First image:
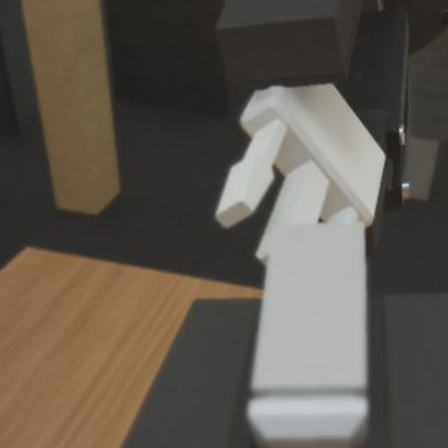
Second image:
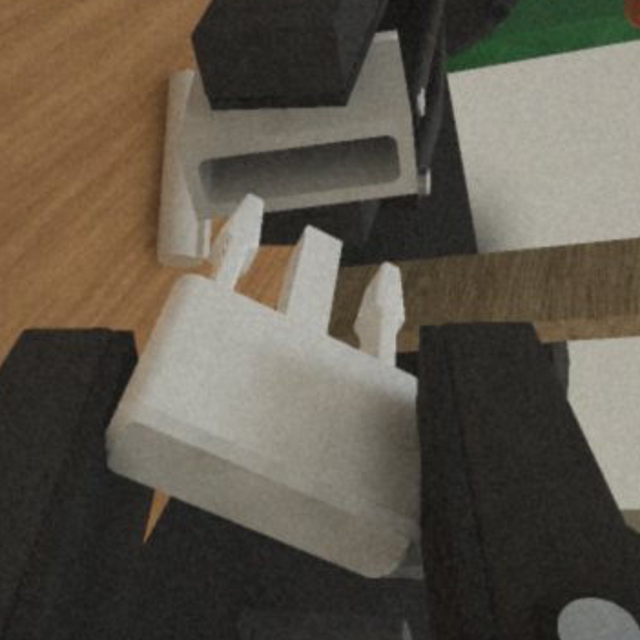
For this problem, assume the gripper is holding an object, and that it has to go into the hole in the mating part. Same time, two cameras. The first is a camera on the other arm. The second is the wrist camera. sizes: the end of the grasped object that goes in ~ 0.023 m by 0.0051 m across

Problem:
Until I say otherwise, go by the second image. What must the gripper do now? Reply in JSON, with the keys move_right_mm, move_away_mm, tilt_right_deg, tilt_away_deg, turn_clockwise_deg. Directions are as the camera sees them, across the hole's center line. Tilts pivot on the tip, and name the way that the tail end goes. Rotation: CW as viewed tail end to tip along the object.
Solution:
{"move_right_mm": -2.2, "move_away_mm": -6.3, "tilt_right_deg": 6, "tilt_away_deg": 7, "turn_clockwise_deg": -35}
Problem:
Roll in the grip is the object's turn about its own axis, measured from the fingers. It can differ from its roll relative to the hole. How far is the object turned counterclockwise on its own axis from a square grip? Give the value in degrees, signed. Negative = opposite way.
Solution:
-28.1
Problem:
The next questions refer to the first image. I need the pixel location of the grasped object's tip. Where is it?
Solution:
(279, 262)
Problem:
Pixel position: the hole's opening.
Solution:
(326, 305)
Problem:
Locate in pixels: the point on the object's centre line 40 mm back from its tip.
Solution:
(328, 119)
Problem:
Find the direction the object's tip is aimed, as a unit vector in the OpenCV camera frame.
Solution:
[-0.13, 0.69, -0.71]
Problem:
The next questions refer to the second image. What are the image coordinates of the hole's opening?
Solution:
(299, 171)
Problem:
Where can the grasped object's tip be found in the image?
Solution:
(316, 247)
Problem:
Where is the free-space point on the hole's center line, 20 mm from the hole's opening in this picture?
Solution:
(296, 270)
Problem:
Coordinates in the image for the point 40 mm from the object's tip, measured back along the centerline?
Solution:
(265, 479)
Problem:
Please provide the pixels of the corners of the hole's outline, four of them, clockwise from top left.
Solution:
(195, 160), (396, 133), (401, 181), (208, 206)
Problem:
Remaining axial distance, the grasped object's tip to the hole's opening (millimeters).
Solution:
7 mm
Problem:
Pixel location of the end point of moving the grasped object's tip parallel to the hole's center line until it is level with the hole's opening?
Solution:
(316, 214)
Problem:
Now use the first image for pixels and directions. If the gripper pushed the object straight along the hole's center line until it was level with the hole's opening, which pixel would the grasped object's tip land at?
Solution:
(275, 301)
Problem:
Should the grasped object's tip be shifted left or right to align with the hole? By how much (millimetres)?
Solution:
right, 7 mm
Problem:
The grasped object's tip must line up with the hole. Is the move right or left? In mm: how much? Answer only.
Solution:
right, 7 mm
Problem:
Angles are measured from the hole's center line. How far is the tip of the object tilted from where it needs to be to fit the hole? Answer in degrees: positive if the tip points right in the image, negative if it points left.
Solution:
-8.2°
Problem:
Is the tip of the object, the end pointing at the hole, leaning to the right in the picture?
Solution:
No
